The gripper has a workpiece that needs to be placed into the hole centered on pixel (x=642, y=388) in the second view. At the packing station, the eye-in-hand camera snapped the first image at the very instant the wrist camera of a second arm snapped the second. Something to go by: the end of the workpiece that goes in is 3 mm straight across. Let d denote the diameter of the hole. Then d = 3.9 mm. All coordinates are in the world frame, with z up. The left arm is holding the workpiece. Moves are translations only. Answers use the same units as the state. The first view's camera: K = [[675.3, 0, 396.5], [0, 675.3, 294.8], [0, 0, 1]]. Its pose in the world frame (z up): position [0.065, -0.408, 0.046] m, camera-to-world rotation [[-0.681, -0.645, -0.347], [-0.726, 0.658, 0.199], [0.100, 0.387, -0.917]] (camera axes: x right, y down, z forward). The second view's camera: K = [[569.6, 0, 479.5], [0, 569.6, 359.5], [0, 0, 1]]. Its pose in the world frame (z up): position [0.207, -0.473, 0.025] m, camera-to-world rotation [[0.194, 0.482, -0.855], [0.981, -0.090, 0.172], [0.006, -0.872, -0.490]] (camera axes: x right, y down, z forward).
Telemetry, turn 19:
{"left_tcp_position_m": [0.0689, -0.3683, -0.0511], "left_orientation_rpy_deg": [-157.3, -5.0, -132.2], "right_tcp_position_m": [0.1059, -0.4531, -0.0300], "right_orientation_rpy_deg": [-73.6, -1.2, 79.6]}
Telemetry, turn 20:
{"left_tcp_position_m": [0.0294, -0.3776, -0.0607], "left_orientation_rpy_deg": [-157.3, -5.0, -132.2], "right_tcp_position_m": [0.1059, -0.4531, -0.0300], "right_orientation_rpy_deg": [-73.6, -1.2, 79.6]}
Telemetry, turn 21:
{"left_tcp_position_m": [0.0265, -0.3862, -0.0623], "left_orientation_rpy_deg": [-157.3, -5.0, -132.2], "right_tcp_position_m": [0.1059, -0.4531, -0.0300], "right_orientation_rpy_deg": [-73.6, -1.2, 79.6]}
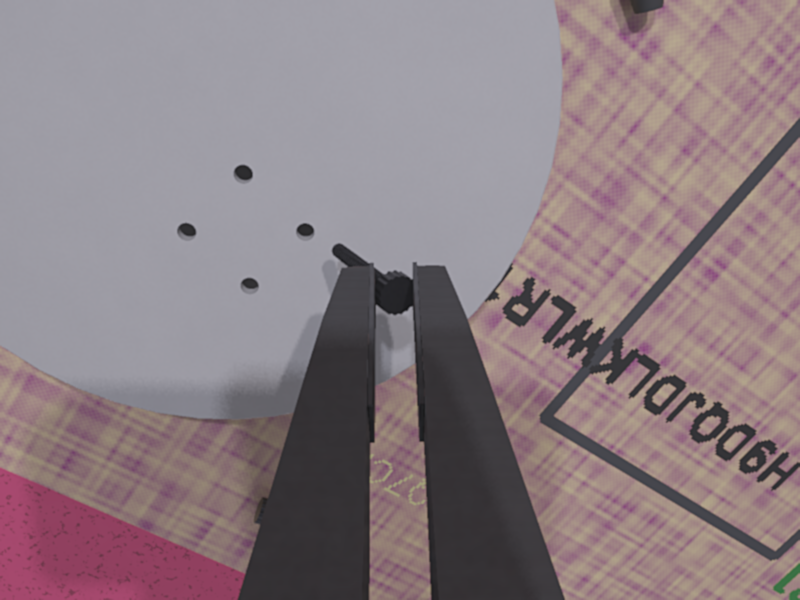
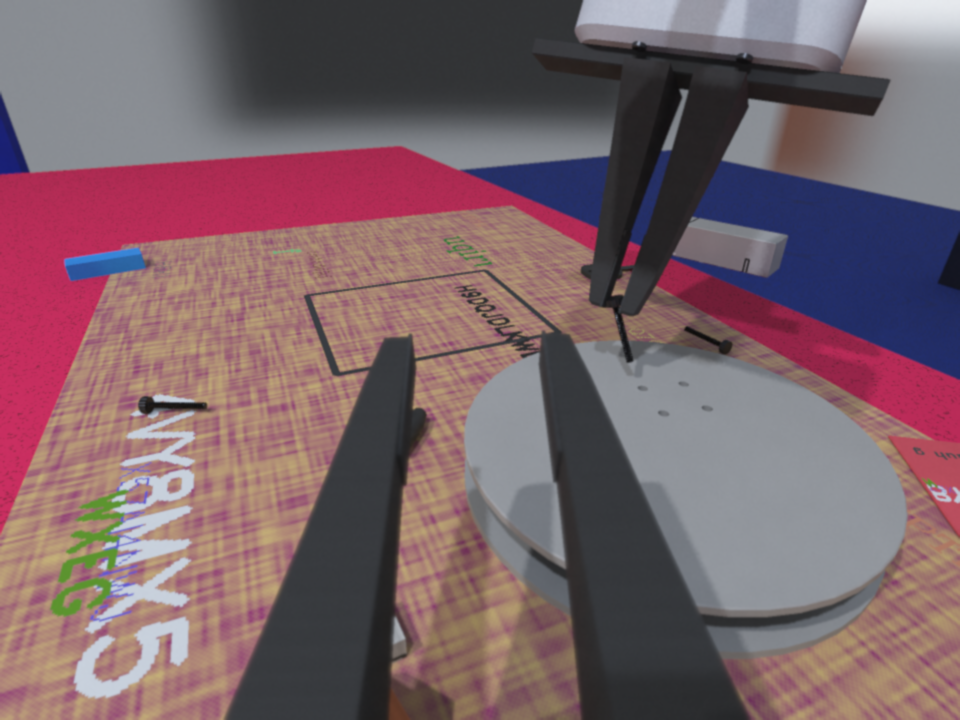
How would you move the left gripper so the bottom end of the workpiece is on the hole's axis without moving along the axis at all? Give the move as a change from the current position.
[0.0052, 0.0042, 0.0000]
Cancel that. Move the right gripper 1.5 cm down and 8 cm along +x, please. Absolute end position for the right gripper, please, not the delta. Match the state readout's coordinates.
[0.1859, -0.4531, -0.0450]
